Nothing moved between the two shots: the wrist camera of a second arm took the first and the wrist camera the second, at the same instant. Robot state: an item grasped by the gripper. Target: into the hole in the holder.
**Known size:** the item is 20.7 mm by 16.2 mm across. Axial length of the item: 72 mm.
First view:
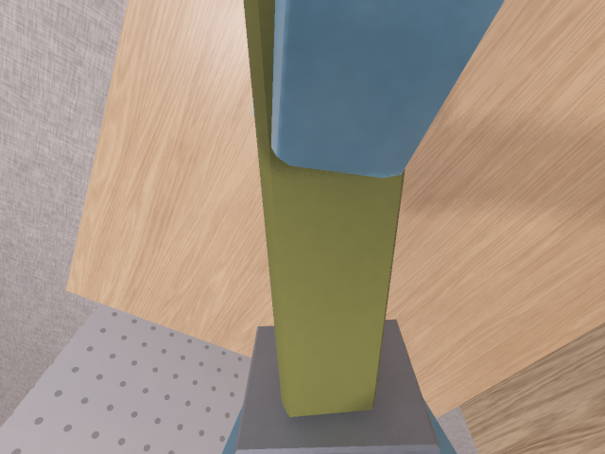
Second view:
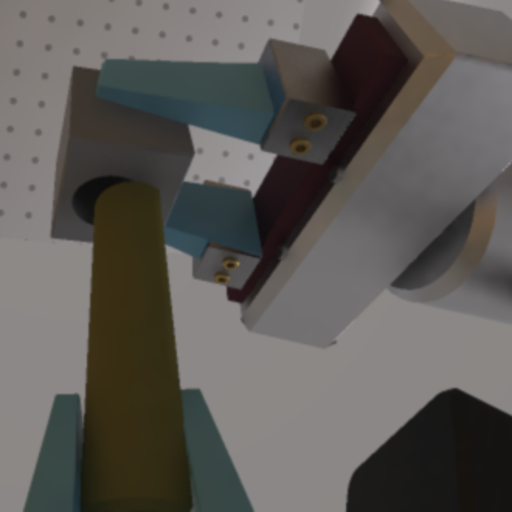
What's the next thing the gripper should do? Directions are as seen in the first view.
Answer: Swing the item's back end 3.5° to the left and 3.0° toward the viewer, pivoting on its tip. Twist it 5.1° clockwise, as seen from its back end. Move the item 6.2 mm away from the viewer. Then guide it straight in.
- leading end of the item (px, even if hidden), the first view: (327, 390)
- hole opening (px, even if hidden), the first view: (324, 367)
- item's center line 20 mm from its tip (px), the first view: (328, 323)
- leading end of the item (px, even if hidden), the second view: (132, 207)
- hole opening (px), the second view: (109, 203)
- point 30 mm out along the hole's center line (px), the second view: (113, 300)
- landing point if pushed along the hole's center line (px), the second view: (132, 204)
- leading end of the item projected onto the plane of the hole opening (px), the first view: (327, 392)
